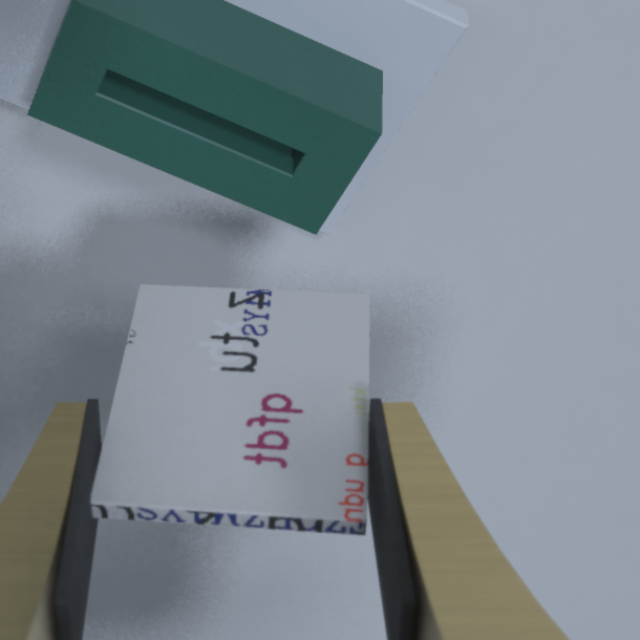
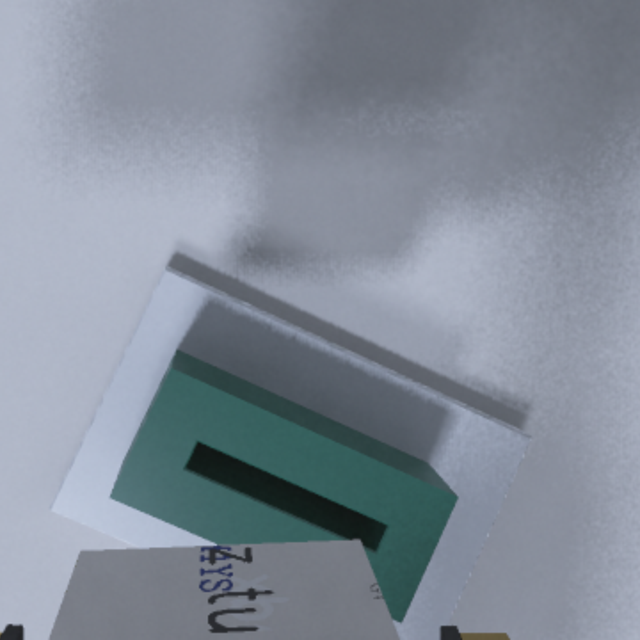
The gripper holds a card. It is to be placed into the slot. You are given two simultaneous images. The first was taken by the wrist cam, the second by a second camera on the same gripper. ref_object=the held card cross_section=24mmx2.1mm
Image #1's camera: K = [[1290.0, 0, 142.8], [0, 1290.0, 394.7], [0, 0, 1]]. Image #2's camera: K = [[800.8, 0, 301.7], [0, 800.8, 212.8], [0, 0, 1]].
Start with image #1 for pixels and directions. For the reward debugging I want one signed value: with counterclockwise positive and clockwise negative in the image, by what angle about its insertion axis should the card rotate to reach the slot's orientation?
-25.1°

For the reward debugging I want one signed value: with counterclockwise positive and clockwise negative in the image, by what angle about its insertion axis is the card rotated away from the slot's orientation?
25.1°

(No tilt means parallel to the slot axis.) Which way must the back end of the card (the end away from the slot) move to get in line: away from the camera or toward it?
Away from the camera

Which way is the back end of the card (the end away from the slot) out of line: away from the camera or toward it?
Toward it

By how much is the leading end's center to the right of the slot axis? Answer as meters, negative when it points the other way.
+0.0086

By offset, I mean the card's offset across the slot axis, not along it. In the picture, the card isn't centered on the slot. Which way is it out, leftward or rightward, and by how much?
Rightward, 8.6 mm

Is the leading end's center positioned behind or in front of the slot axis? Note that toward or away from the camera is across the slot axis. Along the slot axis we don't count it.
behind

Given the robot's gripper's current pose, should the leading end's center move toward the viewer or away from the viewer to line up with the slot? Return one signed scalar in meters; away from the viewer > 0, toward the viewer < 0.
-0.0030
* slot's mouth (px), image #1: (201, 124)
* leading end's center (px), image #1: (253, 296)
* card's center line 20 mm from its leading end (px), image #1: (237, 425)
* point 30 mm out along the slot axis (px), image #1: (170, 289)
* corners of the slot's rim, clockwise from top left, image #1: (107, 70), (305, 154), (292, 175), (97, 93)
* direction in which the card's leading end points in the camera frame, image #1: [0.14, -0.66, 0.73]
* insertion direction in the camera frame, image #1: [0.14, -0.70, 0.70]
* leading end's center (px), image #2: (222, 555)
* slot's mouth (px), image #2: (288, 497)
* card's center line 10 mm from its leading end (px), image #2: (224, 619)
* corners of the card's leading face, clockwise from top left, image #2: (80, 549), (359, 538), (359, 562), (80, 573)
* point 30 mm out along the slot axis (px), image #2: (322, 623)
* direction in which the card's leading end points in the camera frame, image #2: [-0.11, -0.05, 0.99]
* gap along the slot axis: 0.0257 m
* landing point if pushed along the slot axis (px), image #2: (220, 465)
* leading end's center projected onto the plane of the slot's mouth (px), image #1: (270, 155)

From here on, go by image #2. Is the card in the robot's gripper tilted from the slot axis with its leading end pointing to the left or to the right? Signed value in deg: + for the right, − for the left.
+0.6

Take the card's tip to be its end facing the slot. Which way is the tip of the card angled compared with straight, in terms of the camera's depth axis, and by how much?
Toward the camera, 3.1°

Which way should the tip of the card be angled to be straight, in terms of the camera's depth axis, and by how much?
Away from the camera, 3.1°
